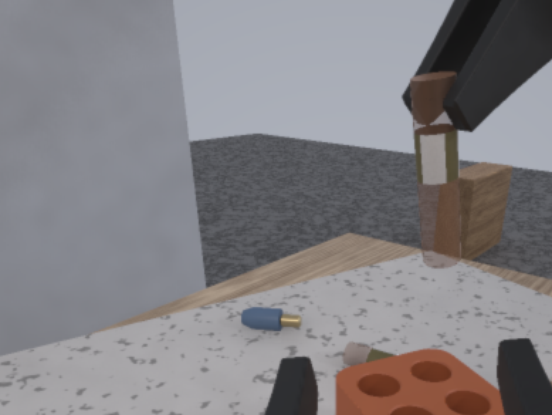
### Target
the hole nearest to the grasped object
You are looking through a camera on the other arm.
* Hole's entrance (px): [430, 370]
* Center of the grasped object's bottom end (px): [441, 260]
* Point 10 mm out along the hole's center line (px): [433, 349]
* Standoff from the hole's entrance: 50.4 mm
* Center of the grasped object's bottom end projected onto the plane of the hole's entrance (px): [429, 374]
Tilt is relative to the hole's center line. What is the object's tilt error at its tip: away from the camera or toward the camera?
The tip is off by 7.3° away from the camera.
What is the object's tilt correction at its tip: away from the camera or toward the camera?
The tip needs 7.3° toward the camera.
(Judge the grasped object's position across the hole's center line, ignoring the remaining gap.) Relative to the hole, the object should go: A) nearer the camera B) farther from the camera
B
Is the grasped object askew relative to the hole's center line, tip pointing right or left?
Right
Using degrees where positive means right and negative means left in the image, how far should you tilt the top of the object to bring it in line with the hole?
8.3°
